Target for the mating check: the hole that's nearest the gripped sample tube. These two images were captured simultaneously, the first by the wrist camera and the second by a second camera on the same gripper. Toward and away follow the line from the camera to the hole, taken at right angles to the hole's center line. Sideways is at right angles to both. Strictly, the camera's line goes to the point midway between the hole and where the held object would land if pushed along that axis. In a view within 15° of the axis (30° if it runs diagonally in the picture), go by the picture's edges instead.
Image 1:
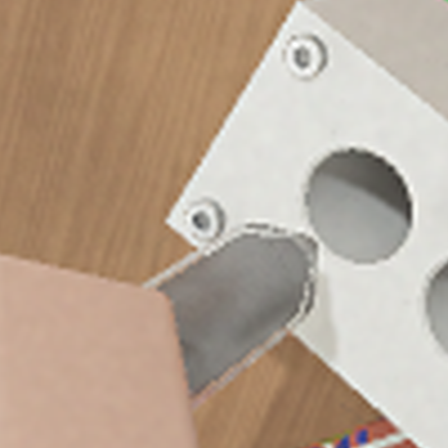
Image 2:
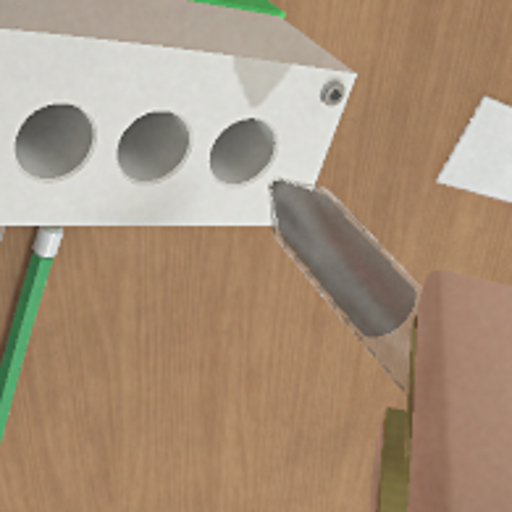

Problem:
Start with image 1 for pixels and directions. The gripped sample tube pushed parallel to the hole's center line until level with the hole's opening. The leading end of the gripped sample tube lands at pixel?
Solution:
(357, 216)
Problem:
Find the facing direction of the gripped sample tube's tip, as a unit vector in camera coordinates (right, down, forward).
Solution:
[0.58, -0.31, 0.76]
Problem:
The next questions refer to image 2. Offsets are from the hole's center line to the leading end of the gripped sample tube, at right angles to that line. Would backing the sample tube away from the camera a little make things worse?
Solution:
No
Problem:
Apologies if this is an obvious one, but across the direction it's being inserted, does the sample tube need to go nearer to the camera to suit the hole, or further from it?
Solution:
further
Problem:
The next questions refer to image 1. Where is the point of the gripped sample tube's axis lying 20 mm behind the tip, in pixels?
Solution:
(238, 296)
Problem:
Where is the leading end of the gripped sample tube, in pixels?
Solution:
(306, 247)
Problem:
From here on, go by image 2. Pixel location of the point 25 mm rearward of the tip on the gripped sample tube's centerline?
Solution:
(331, 247)
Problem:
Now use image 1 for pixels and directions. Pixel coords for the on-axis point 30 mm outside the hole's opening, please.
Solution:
(255, 268)
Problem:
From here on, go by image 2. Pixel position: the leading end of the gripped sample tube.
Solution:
(275, 184)
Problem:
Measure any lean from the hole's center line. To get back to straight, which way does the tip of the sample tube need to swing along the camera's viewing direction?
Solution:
Toward the camera
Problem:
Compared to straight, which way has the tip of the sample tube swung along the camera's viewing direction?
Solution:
Away from the camera
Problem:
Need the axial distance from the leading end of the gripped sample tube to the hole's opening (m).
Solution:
0.0163
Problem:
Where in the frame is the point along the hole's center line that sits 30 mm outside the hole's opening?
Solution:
(309, 220)
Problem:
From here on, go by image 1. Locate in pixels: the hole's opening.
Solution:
(356, 208)
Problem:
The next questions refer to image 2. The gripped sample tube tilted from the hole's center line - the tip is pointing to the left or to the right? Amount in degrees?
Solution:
2° right
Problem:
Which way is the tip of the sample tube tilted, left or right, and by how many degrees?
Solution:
Right, 2 degrees
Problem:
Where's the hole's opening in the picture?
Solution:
(244, 153)
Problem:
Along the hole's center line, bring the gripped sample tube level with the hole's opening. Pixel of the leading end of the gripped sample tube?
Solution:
(242, 149)
